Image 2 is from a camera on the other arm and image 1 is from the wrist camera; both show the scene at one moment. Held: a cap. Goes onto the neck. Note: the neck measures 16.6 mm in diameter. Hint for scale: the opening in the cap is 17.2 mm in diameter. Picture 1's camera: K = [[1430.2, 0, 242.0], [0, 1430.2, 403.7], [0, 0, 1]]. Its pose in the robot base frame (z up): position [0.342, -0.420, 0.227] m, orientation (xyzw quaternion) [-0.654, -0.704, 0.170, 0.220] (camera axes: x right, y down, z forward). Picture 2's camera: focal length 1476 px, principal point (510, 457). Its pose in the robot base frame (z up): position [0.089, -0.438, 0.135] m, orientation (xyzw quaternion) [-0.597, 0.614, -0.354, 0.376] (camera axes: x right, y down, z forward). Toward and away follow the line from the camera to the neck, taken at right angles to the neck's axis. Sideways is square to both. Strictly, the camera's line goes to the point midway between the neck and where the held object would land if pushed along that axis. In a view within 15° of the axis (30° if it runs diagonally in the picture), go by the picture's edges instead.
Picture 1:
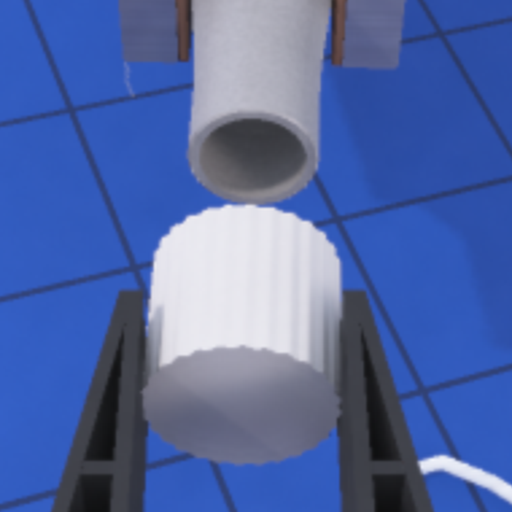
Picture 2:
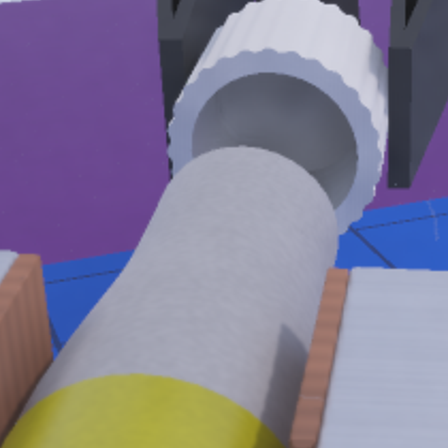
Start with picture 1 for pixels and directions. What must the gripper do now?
It's lined up and straight, so push it straight on.
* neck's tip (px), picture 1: (253, 159)
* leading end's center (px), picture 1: (247, 270)
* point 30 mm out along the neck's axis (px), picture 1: (243, 343)
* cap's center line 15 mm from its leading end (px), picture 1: (242, 370)
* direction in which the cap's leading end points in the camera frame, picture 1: [0.04, -0.80, 0.59]
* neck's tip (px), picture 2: (249, 230)
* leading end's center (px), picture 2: (274, 154)
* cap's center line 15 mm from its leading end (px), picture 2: (291, 106)
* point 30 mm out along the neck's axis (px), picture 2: (287, 118)
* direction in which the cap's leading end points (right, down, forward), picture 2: [0.01, 0.53, -0.85]
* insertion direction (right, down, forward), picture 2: [0.01, 0.54, -0.84]
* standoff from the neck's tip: 19.0 mm
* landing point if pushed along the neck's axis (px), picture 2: (249, 229)
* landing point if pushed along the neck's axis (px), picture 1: (253, 158)
